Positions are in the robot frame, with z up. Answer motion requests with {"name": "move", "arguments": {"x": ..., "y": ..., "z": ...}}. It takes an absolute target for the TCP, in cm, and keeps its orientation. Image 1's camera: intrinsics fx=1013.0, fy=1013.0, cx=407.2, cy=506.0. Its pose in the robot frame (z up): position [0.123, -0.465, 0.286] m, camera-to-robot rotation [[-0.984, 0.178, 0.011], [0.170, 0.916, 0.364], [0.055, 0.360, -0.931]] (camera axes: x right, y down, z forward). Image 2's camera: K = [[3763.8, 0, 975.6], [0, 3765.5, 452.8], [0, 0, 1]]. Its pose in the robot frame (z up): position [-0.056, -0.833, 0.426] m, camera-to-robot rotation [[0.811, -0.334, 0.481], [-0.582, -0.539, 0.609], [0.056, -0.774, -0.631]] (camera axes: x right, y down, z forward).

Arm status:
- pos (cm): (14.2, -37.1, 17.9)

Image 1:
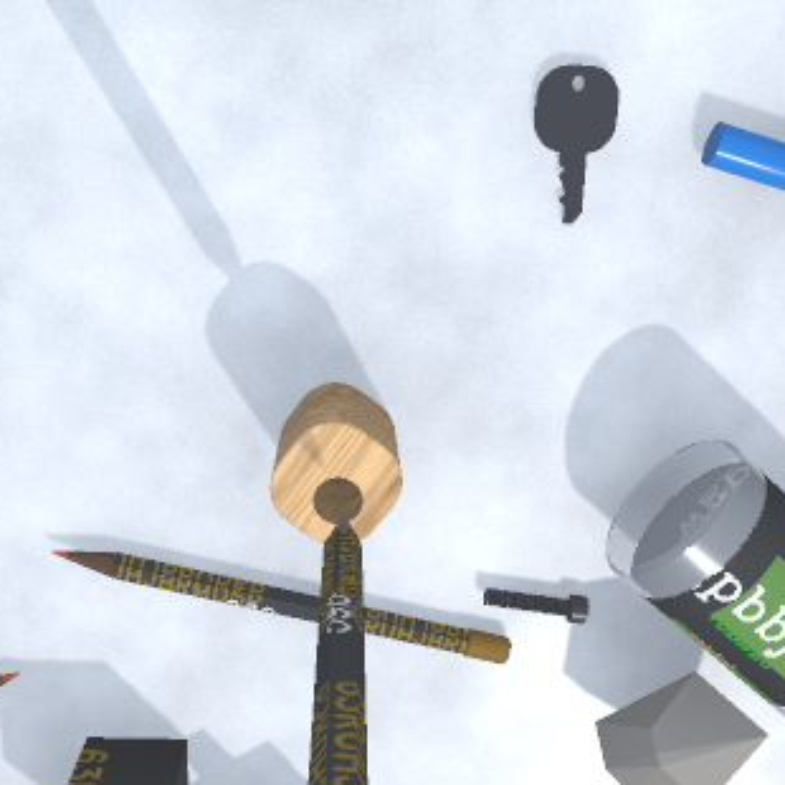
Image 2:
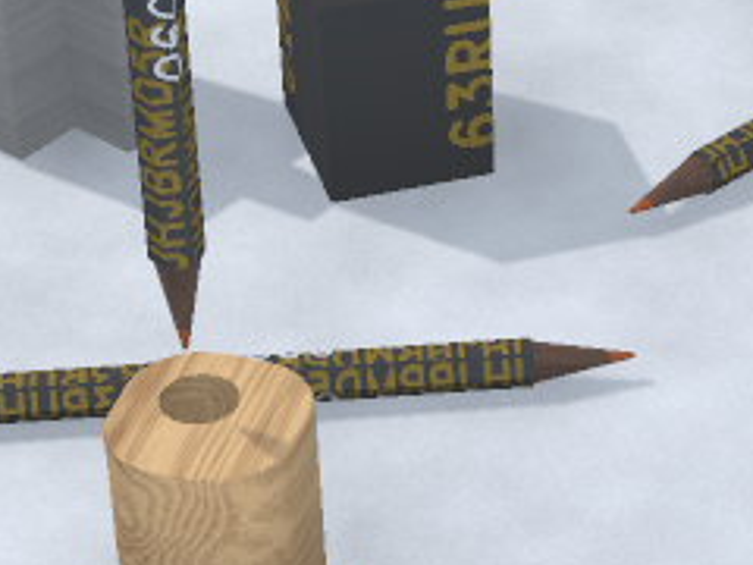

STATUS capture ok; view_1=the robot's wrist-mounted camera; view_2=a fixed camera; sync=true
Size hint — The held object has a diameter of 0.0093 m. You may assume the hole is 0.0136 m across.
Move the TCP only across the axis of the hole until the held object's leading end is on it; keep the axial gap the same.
{"name": "move", "arguments": {"x": 14.4, "y": -37.1, "z": 17.9}}
